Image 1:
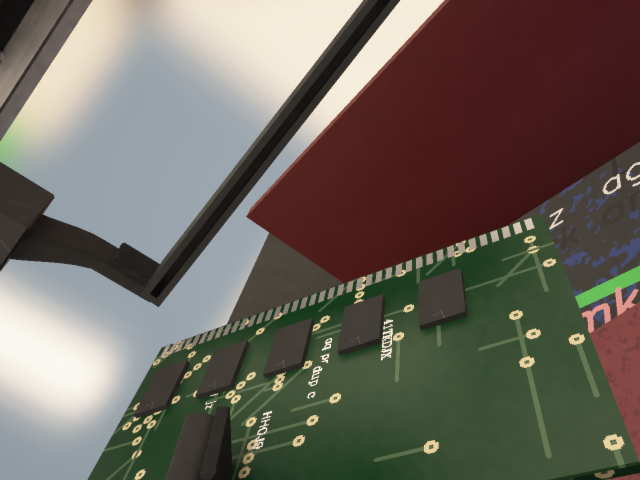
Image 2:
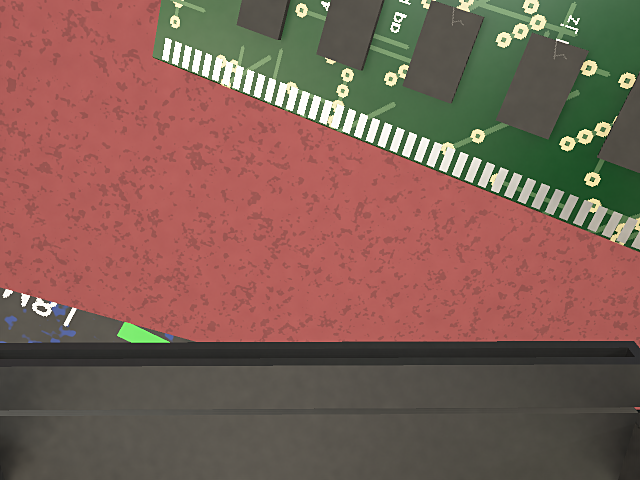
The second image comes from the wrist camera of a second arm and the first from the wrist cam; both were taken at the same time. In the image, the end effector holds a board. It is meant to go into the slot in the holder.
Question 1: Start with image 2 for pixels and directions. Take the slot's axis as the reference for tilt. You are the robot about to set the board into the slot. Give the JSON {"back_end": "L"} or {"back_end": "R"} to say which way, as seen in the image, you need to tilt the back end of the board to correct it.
{"back_end": "L"}
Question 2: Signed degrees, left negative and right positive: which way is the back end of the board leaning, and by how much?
+16°
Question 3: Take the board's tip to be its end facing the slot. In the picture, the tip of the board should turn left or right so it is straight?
right
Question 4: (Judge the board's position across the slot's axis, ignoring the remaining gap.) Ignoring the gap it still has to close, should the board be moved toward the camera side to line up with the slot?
Yes
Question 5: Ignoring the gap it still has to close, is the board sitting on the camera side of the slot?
No
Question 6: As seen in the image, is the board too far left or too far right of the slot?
Too far right
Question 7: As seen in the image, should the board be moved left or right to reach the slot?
Left
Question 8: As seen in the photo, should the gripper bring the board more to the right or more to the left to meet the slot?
It should bring it more to the left.
